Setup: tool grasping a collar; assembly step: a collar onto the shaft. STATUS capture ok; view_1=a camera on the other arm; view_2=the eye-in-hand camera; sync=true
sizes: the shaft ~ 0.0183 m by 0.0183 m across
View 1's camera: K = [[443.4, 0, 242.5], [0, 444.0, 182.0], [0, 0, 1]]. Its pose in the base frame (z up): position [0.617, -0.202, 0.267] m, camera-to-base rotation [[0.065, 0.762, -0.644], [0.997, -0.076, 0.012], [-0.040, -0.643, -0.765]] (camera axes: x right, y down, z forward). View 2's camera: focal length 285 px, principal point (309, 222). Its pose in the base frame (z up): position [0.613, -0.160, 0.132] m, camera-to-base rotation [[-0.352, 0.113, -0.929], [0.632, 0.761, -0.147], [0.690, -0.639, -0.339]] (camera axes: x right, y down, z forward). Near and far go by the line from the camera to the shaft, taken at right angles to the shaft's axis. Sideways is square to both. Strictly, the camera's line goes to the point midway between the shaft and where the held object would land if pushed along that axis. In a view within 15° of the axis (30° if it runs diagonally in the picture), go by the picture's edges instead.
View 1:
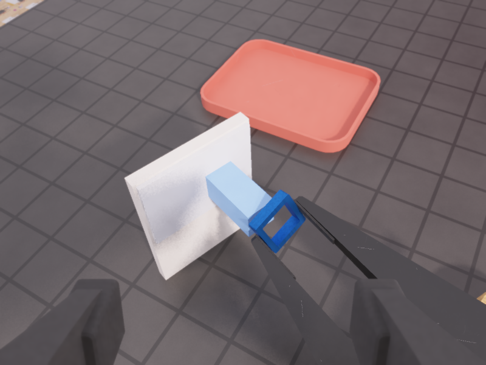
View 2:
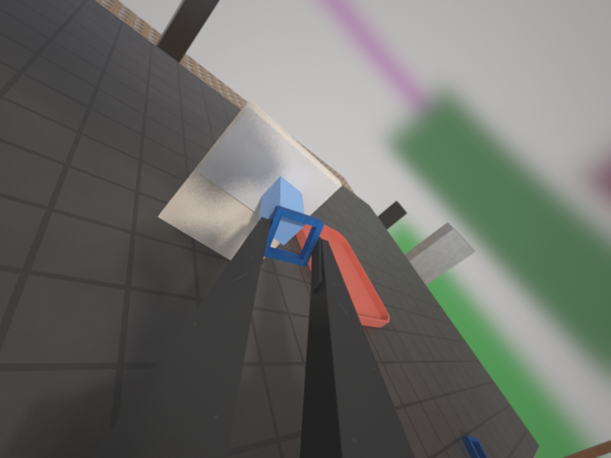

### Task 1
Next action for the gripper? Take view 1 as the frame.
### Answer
Tilt the collar's rear end 6 deg down in the image and 15 deg farther from the camera, pivoting on its leading end. Turn it 19 deg clockwise, as seen from its rear end. Shift the collar 4.6 mm down in the image. Then push it straight on.

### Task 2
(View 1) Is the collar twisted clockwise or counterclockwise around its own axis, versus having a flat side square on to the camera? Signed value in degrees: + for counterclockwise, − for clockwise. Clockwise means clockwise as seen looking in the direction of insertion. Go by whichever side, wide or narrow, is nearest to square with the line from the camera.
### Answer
-11
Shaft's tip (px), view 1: (261, 218)
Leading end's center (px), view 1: (274, 219)
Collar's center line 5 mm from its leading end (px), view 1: (279, 223)
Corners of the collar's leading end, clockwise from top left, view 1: (280, 188), (298, 214), (268, 248), (247, 224)
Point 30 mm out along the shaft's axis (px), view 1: (299, 254)
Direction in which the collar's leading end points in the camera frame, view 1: [-0.59, -0.39, 0.71]
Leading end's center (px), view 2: (290, 234)
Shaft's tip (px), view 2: (282, 226)
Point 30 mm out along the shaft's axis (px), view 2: (281, 262)
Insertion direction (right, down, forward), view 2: [-0.08, -0.53, 0.84]
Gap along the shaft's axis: 5.7 mm
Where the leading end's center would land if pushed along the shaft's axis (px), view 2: (290, 228)
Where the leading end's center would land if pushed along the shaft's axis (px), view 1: (267, 212)
